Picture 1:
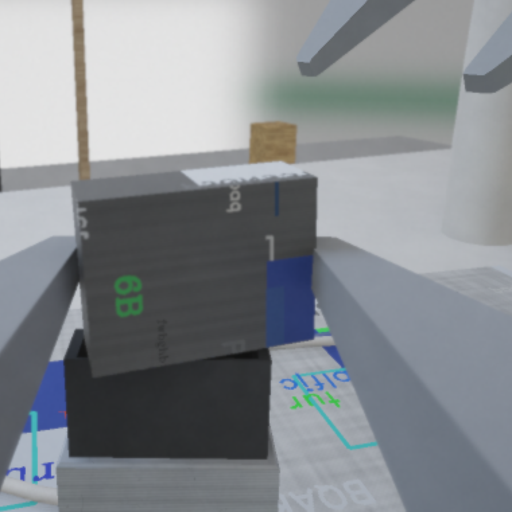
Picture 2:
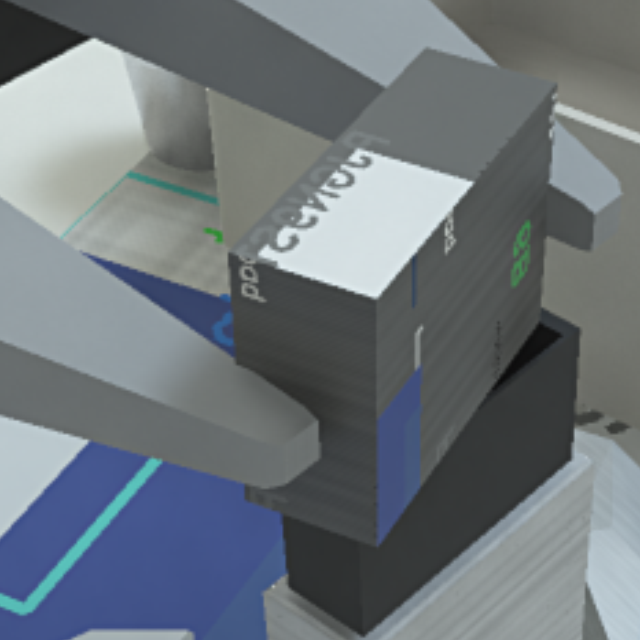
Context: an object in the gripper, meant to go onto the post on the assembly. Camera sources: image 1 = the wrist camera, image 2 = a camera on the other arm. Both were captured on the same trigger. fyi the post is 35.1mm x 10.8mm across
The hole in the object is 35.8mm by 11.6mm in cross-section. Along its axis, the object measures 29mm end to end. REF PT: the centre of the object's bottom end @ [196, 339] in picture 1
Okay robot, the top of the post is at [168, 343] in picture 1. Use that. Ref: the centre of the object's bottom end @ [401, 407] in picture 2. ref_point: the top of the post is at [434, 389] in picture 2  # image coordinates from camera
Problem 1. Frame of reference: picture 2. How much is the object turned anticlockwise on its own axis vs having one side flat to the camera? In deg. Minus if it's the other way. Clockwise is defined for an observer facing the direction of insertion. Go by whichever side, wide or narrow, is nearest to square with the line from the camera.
-26.0
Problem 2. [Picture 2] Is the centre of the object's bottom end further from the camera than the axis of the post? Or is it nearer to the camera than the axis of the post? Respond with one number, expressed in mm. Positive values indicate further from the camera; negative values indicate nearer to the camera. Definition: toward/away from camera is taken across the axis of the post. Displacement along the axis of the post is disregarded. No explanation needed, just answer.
-3.7
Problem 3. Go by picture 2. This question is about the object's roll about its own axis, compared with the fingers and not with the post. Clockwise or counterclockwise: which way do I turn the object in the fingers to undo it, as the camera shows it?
clockwise
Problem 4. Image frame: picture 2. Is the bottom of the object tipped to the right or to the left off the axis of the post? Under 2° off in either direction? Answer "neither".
neither
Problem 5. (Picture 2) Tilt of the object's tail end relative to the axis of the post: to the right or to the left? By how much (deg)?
right, 1.4°
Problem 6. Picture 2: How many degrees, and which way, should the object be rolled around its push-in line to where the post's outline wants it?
15.4° clockwise.
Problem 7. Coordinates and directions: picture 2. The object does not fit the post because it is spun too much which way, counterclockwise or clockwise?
counterclockwise
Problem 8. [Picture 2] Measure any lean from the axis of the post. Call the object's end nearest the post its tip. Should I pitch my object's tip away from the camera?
Yes.
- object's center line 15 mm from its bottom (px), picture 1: [194, 259]
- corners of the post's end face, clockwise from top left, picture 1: [75, 328], [263, 329], [272, 360], [63, 359]
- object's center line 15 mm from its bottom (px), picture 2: [402, 287]
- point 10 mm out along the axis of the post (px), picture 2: [433, 313]
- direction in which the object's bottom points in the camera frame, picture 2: [-0.05, 0.73, 0.69]
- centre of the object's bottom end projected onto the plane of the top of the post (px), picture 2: [401, 414]
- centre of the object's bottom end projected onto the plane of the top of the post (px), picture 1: [196, 344]
